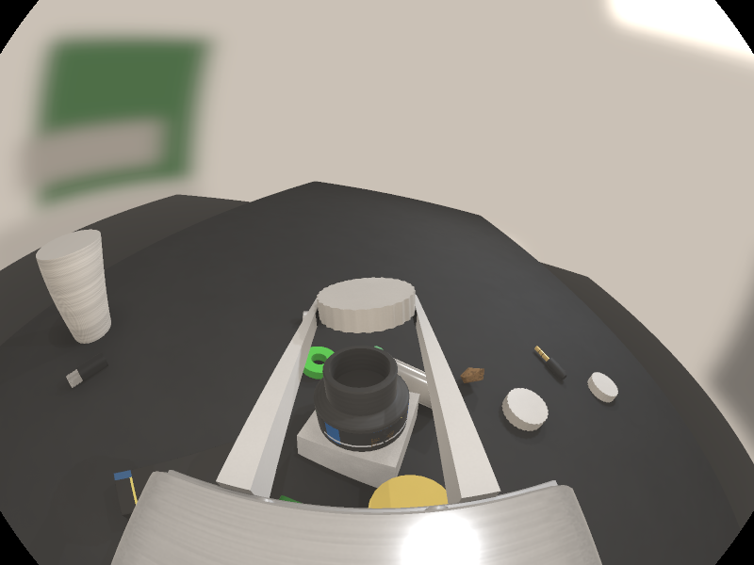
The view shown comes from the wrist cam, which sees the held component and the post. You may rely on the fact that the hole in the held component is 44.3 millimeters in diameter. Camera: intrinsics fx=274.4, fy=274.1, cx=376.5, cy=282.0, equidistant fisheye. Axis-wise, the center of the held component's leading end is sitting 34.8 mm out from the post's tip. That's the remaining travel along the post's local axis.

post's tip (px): (359, 366)
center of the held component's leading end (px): (367, 311)
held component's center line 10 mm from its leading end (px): (365, 293)
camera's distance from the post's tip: 16.0 cm
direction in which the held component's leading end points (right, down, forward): [0.07, 0.96, 0.29]
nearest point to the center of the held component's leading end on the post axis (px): (357, 313)
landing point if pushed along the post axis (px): (368, 363)
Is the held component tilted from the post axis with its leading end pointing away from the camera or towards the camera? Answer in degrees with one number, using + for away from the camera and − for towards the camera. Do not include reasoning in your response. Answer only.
-6
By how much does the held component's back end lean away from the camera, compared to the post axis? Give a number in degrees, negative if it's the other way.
6
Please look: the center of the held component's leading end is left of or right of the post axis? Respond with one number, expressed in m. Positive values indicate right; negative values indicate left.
0.005
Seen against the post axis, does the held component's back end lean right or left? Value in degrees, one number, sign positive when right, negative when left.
-3
